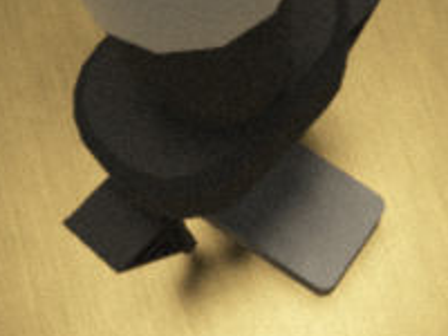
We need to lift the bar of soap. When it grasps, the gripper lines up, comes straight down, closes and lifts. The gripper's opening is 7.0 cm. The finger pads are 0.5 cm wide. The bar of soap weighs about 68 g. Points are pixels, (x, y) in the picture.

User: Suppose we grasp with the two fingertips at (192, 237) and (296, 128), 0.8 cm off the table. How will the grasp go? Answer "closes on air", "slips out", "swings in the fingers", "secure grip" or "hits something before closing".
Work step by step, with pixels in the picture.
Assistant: Way in: clear.
The fingers overlap it by 1.4 cm from their tips.
Width at the pads: 5.0 cm
Once gripped, the pads press on it about 10° from head-on.
Weight: about 68 g
Center of mass: (287, 207), 2.3 cm horizontally from the middle of where it's gripped
The pads can hold that.
Answer: secure grip
